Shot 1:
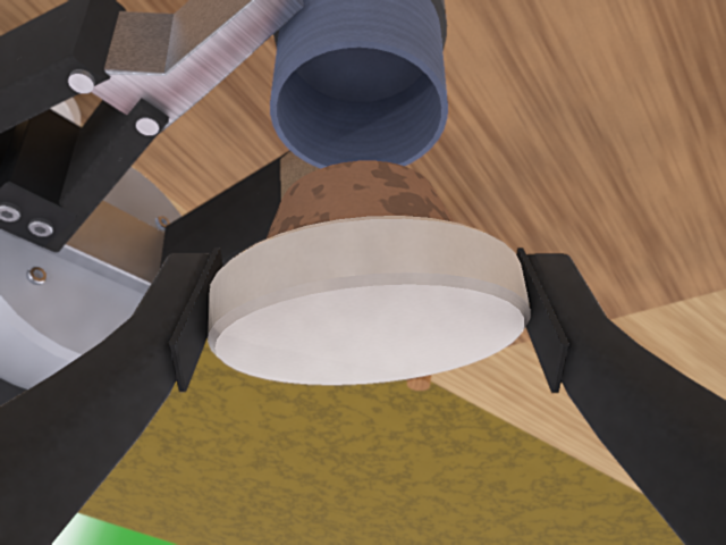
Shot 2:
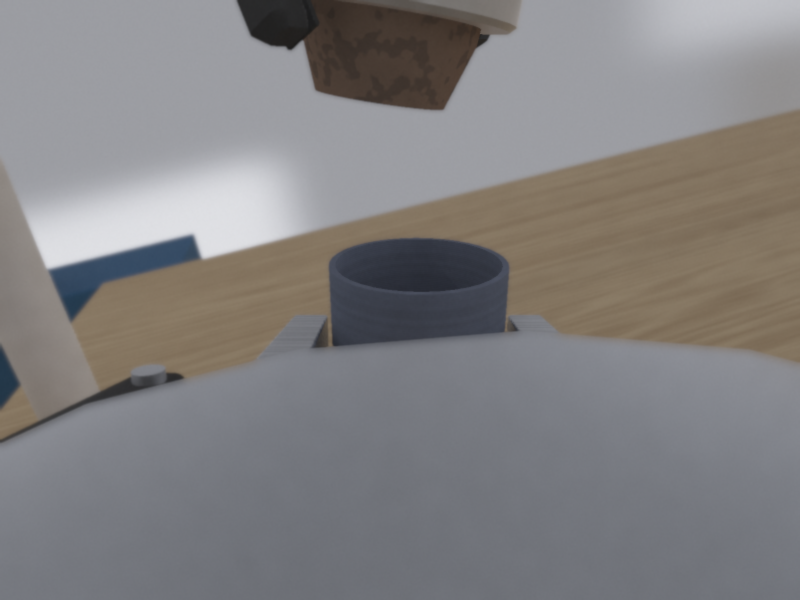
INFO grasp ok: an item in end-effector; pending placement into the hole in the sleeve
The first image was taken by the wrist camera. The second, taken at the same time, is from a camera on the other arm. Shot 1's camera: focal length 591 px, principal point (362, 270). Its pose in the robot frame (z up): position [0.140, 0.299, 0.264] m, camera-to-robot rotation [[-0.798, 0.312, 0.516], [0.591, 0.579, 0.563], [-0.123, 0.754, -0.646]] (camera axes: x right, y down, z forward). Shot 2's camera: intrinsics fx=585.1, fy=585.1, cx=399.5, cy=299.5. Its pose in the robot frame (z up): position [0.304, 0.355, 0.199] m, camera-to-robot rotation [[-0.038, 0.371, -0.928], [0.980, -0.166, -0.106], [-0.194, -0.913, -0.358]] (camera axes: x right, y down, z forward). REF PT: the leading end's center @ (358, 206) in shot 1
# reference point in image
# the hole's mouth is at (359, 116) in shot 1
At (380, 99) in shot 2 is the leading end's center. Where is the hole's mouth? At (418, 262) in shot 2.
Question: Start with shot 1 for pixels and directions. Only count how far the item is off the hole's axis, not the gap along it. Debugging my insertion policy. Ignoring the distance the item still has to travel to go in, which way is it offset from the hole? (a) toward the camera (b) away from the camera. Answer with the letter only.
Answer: a

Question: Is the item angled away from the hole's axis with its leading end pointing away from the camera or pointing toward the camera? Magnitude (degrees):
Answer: Toward, 7°

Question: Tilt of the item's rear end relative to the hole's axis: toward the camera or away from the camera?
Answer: Away

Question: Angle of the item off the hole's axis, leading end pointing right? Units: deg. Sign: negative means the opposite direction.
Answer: -5
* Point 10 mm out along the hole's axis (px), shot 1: (358, 153)
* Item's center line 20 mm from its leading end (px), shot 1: (368, 323)
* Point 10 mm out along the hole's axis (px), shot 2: (419, 212)
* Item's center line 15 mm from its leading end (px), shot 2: (391, 12)
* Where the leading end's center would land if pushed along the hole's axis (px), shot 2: (381, 252)
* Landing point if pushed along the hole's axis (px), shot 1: (360, 77)

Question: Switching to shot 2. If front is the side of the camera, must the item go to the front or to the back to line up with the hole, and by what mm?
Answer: To the front, 6.5 mm.
